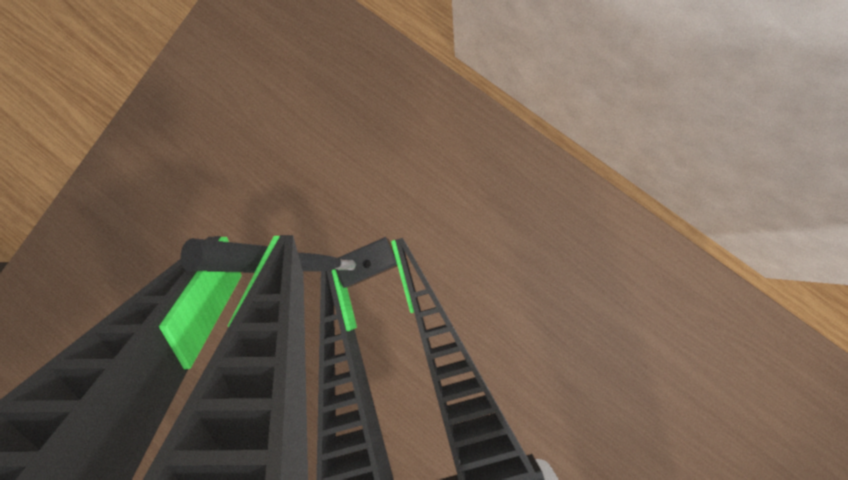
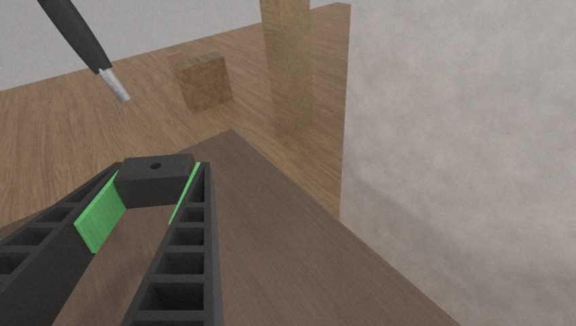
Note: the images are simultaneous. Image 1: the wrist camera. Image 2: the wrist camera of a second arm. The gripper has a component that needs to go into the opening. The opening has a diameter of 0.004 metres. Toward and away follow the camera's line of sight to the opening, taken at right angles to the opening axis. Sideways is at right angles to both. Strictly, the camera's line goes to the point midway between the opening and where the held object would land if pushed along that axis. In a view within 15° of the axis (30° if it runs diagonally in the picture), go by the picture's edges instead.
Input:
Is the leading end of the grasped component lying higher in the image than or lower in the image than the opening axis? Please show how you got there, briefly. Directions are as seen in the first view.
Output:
Tip at (351, 265), opening at (366, 263)
Gap along the axis ≈ 28.0 mm
Pushed straight in, it lands at (363, 266)
Its miss has a component of 2.7 px down in the image
Scale that way ≈ 2.19 px/mm
Offset = 2.7 / 2.19 = 1.2 mm
So: lower
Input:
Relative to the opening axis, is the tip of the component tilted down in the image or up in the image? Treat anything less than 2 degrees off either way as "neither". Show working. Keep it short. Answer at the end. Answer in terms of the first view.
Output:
Tip at (351, 265)
50 mm back along its center line: (247, 258)
If it were straight, that would be at (315, 261)
The difference has a component of 3.4 px up in the image
At about 3.62 px/mm, that's 3.4 / 3.62 = 0.9 mm
Its tail end leans asin(0.9 / 50) = 1° that way, so its tip points down in the image
So: neither
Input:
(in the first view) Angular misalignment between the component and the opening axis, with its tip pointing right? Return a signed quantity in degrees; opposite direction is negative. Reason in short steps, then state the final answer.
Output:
Tip at (351, 265)
50 mm back along its center line: (247, 258)
If it were straight, that would be at (315, 261)
The difference has a component of 73.3 px left
At about 3.59 px/mm, that's 73.3 / 3.59 = 20.4 mm
Its tail end leans asin(20.4 / 50) = 24° that way, so its tip points right
So: 24
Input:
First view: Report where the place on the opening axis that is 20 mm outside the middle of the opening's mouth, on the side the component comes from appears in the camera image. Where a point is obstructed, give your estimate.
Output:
(358, 262)
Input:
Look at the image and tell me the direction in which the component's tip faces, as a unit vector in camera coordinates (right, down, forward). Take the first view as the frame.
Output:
[0.43, 0.09, 0.90]
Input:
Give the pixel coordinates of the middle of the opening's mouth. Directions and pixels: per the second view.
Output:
(155, 166)
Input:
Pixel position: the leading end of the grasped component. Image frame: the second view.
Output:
(125, 100)
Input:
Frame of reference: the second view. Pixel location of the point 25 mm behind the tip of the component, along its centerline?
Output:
(69, 21)
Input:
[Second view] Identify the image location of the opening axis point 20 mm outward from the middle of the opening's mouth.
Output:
(139, 121)
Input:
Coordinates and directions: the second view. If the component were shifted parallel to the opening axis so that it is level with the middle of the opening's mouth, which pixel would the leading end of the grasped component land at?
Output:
(151, 167)
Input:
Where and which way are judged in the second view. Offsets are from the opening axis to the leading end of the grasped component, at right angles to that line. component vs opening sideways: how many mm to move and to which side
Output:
1.8 mm, right
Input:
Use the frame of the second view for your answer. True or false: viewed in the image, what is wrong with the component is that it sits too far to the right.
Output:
False
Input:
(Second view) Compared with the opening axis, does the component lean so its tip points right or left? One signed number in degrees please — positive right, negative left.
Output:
15
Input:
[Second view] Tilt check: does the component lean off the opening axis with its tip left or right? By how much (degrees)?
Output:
right, 15 degrees
